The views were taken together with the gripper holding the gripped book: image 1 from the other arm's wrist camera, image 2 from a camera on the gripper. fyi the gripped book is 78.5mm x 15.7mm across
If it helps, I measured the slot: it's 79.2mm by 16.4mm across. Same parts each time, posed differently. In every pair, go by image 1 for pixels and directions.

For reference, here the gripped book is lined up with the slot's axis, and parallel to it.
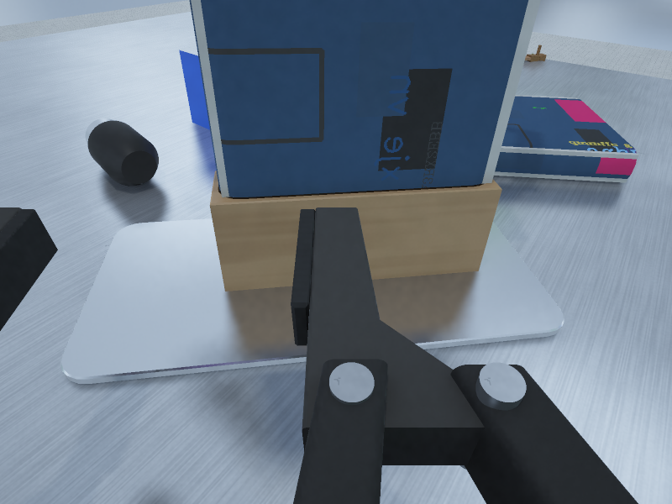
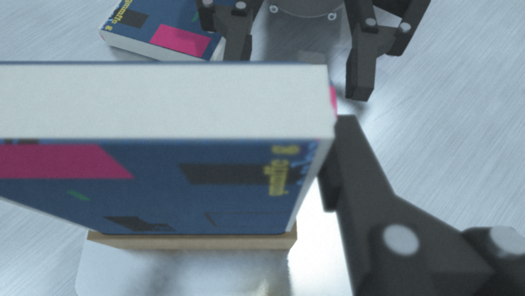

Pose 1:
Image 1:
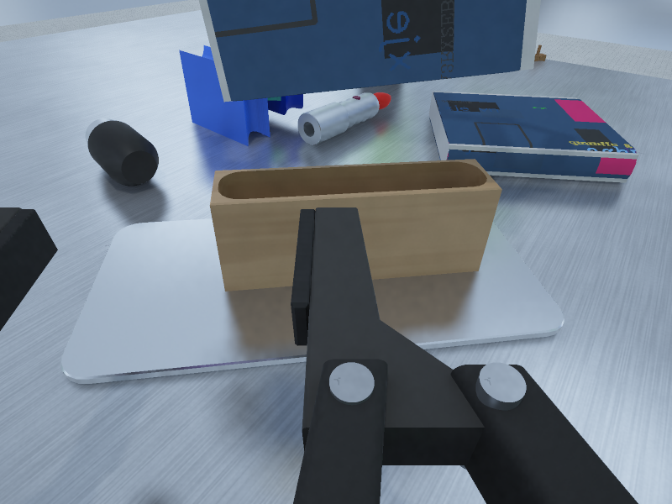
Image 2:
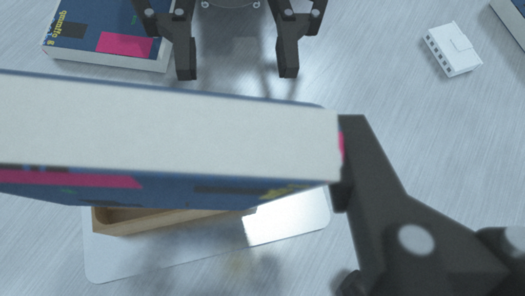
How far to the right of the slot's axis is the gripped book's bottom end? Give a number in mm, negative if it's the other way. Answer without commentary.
2.1
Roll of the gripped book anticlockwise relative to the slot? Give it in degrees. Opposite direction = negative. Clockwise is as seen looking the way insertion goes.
-13.7
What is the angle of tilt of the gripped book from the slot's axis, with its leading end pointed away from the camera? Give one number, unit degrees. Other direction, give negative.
-5.3
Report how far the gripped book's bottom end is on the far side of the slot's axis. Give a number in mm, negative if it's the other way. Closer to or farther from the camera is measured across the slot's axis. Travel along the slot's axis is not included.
4.1
